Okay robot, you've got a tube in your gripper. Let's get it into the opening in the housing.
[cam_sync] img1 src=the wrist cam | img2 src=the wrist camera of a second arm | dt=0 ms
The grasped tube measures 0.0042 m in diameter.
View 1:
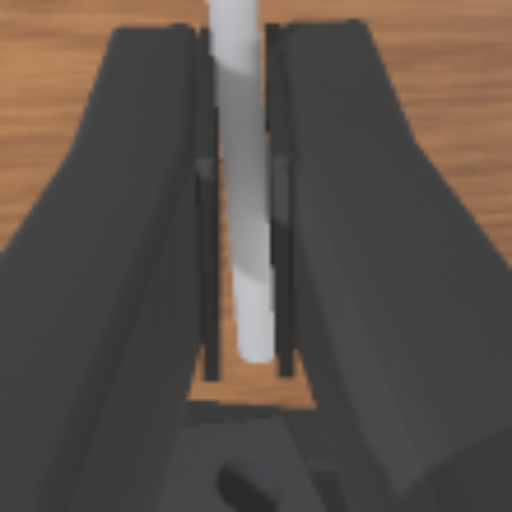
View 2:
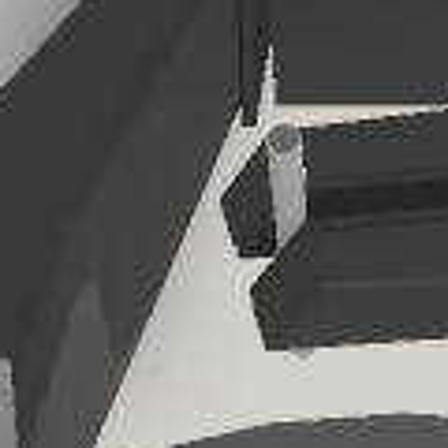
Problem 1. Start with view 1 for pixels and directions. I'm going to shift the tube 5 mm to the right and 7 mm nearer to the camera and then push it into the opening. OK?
Not yet. Swing the tube's tail end 17 deg to the right and 14 deg further from the camera, pivoting on its tip. Then make that move, and guide it straight in.
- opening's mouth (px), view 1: [249, 487]
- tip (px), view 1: [259, 346]
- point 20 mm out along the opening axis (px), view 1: [313, 358]
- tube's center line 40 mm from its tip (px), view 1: [238, 74]
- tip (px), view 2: [283, 139]
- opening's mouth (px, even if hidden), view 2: [358, 64]
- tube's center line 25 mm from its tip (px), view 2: [291, 218]
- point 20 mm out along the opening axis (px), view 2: [360, 186]
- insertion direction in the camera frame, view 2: [0.00, -0.82, -0.57]
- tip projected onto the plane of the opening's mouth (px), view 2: [279, 68]
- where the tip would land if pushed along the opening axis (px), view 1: [226, 417]
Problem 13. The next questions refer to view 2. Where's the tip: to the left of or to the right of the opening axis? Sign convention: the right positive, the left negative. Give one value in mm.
-9
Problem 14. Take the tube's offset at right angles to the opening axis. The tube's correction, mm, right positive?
9 mm
